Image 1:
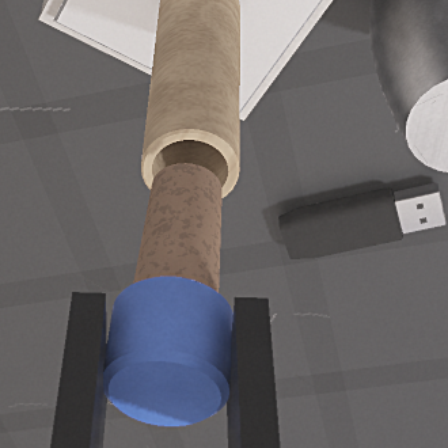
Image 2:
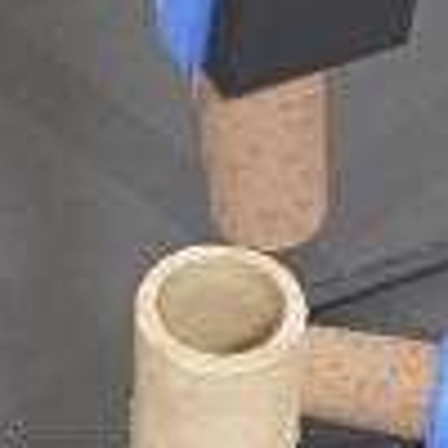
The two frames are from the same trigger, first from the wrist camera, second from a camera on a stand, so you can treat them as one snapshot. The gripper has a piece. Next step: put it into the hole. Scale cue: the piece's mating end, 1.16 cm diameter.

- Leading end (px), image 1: [186, 189]
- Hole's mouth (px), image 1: [190, 170]
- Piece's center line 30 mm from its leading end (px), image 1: [169, 351]
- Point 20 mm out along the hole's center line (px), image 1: [184, 256]
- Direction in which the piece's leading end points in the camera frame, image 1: [0.10, -0.76, 0.65]
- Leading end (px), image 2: [268, 207]
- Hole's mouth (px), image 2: [220, 305]
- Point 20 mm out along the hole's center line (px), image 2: [228, 153]
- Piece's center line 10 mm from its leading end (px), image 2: [262, 131]
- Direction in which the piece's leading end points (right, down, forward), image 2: [0.11, 0.73, 0.67]
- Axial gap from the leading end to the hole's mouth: 10.5 mm
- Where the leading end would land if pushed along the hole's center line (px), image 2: [264, 285]
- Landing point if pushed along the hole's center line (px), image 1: [189, 146]
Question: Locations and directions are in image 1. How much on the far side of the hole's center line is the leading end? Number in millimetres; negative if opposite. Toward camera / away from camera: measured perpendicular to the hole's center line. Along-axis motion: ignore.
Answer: -4.7
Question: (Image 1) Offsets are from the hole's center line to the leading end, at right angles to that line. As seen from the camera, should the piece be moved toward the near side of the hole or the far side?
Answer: far
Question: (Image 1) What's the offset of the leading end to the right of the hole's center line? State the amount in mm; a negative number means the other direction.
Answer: -0.3
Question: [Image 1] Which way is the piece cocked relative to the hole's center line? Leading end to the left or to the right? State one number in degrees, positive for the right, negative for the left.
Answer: +2
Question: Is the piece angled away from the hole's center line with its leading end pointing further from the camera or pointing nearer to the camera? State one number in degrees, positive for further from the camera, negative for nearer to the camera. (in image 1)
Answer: -5
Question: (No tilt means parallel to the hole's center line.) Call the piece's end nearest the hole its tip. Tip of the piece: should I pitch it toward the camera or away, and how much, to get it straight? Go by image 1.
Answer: Away, 5°
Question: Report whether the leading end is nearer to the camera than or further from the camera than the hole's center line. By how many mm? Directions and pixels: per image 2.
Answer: Further, 2.8 mm
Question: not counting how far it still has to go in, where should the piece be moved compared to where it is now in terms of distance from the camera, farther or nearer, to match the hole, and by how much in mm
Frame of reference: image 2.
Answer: nearer, 2.8 mm
